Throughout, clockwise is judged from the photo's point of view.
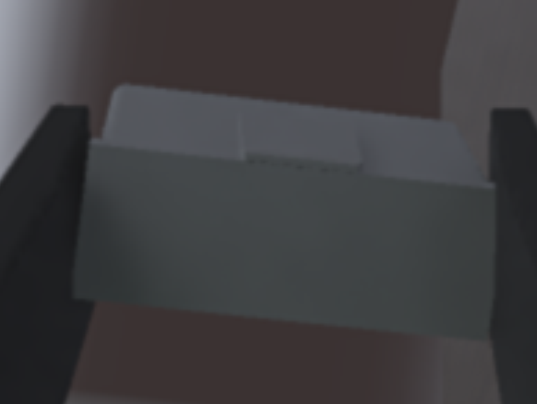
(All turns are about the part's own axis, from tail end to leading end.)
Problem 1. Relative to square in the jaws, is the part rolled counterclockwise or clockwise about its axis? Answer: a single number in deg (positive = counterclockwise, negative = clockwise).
-7
